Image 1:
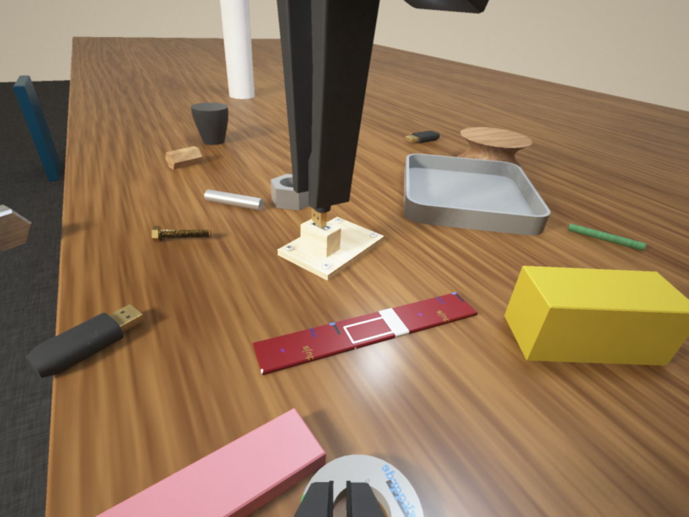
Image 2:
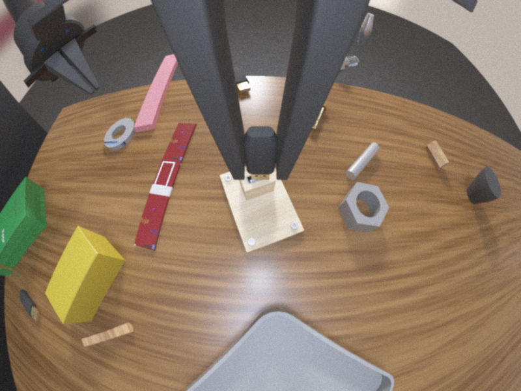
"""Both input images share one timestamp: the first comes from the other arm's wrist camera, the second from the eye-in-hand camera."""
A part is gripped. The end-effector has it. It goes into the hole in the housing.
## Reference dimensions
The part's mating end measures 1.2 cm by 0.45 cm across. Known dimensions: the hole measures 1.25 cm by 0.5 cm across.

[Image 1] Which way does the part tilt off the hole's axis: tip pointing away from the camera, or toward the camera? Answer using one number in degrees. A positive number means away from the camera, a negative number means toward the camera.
0
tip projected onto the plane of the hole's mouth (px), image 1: (319, 224)
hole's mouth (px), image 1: (320, 225)
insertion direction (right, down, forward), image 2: [0.00, 0.39, 0.92]
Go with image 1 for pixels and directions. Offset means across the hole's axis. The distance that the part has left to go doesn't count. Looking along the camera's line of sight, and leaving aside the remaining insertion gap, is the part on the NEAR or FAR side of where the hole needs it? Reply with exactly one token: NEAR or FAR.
FAR
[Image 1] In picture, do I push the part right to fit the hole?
Yes
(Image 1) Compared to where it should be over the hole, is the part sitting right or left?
left
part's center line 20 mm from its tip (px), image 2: (260, 161)
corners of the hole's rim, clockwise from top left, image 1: (311, 224), (316, 221), (330, 227), (325, 230)
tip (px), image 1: (319, 223)
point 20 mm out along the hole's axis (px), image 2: (256, 161)
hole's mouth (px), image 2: (256, 177)
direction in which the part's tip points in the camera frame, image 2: [0.00, 0.39, 0.92]
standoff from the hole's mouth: 0.1 mm
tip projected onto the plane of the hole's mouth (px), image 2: (260, 177)
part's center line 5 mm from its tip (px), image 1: (319, 217)
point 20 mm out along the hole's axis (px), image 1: (321, 197)
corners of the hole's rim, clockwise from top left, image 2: (246, 177), (263, 171), (266, 177), (249, 183)
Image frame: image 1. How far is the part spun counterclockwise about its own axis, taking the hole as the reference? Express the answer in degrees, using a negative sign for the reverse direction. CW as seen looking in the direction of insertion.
-21
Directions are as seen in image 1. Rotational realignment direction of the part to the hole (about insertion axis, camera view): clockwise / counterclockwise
counterclockwise
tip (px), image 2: (260, 177)
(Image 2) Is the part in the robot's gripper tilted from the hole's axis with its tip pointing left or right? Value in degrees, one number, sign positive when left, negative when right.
0
